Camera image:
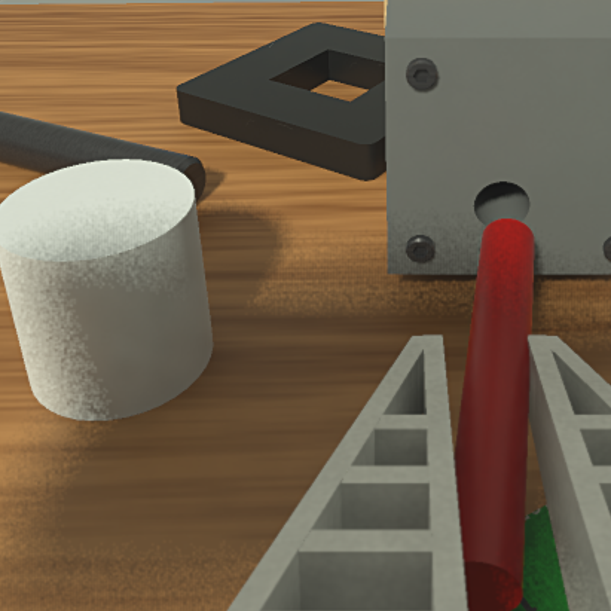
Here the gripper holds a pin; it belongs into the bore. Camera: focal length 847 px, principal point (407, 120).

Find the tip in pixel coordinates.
(508, 240)
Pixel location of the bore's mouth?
(501, 205)
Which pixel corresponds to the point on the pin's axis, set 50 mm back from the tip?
(484, 532)
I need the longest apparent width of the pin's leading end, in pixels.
53 px
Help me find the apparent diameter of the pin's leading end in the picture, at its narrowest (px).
43 px
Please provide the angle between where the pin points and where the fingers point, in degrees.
15.7°
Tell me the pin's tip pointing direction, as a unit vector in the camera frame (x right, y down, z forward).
[0.15, -0.46, 0.87]
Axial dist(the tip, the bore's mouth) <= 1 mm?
no
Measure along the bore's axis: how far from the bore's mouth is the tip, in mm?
10.0 mm
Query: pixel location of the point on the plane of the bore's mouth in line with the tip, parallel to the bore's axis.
(501, 205)
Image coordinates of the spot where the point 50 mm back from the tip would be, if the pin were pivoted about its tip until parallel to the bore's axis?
(562, 525)
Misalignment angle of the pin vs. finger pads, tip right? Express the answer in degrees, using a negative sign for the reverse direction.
+8.7
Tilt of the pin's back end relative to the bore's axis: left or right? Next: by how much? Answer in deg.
left, 8.9°
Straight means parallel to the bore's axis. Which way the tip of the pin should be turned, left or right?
It should be turned to the left.
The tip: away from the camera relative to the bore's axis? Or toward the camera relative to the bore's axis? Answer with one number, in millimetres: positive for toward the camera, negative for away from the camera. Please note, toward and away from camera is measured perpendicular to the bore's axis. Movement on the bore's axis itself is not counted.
0.0
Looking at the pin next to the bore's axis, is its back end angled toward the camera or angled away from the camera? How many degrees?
away, 0.2°
